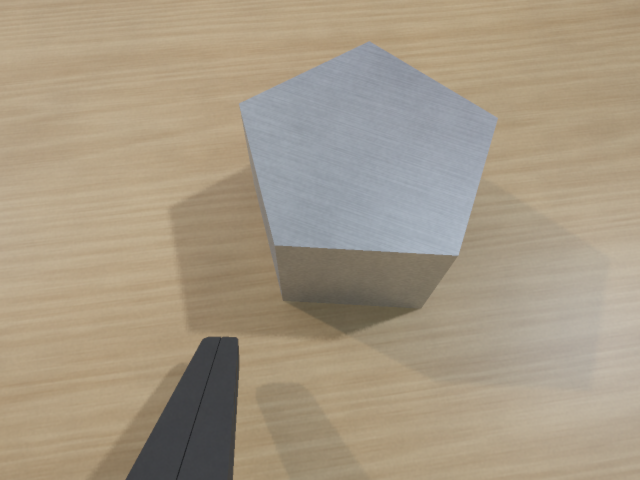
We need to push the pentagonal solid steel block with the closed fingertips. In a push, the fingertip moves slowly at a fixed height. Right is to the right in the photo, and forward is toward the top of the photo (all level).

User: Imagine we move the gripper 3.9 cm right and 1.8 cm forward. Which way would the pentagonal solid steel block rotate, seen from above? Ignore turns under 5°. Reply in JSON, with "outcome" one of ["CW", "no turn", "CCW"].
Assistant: {"outcome": "CCW"}
